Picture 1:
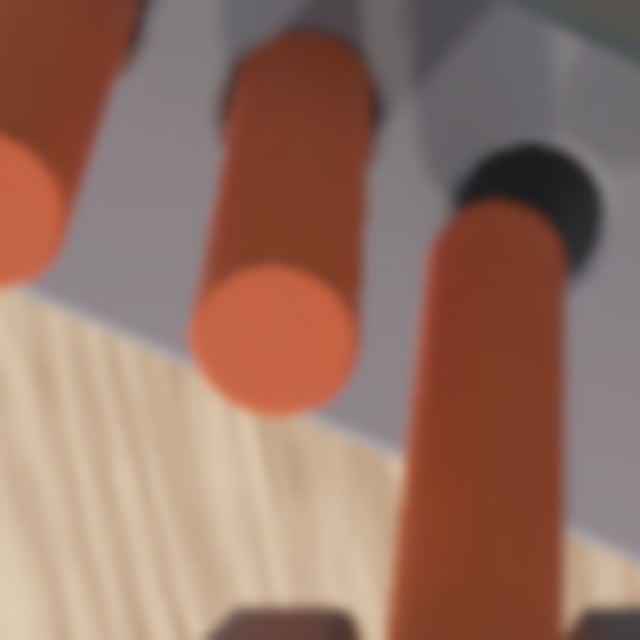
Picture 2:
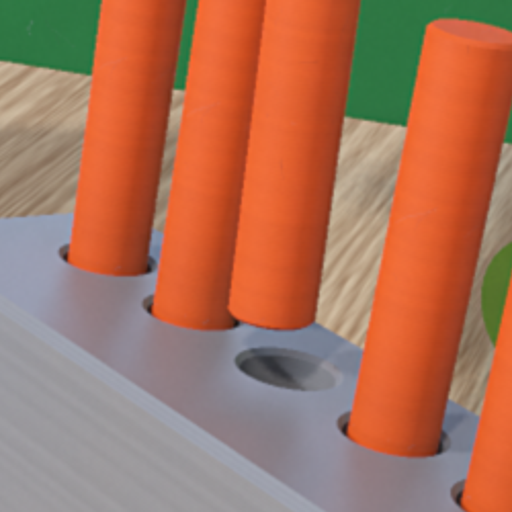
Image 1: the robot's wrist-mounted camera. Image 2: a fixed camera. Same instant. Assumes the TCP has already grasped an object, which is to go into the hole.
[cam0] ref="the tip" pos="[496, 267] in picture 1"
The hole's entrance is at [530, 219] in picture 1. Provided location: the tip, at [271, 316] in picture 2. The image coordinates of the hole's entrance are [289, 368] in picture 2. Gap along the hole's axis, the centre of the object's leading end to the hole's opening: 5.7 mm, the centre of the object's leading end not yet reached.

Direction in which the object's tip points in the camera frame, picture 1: [0.04, -0.52, 0.85]
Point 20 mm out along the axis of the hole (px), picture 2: [320, 195]
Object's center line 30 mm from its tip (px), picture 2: [307, 43]
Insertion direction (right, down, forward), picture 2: [-0.17, 0.90, 0.39]
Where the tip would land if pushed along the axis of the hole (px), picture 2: [263, 365]
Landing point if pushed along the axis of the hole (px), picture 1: [494, 239]

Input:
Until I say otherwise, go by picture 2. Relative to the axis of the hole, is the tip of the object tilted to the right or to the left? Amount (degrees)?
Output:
Right, 2°

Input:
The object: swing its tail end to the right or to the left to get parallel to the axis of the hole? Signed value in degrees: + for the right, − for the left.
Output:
2

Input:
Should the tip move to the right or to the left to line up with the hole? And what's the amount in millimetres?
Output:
Right, 2.8 mm
